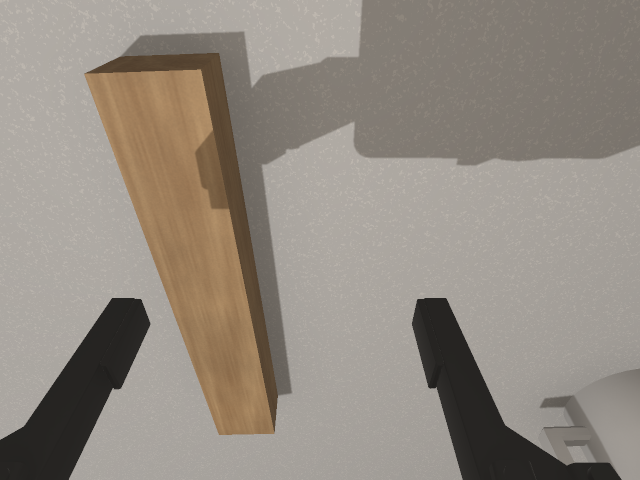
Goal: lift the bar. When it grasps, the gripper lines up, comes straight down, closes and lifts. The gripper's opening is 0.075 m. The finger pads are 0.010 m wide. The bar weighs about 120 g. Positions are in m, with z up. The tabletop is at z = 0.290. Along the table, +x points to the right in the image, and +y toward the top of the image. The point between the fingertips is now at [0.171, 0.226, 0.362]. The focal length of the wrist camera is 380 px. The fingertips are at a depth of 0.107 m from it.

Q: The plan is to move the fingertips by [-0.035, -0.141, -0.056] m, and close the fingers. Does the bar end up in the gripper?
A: Yes.

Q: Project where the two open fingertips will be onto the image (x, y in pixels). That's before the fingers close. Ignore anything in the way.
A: [183, 403] and [305, 403]

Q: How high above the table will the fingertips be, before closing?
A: 0.016 m

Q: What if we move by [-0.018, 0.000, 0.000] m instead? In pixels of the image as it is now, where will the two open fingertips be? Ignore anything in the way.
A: [82, 311] and [350, 311]

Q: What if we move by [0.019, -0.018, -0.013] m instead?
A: [231, 319] and [453, 318]

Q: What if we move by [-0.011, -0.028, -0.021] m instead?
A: [157, 322] and [360, 322]

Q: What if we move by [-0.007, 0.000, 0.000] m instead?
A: [121, 311] and [388, 311]

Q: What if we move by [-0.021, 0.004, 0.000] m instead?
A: [65, 302] and [338, 302]

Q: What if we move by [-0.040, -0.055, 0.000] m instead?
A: [77, 415] and [283, 415]

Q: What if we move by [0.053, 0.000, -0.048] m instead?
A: [330, 217] and [525, 218]
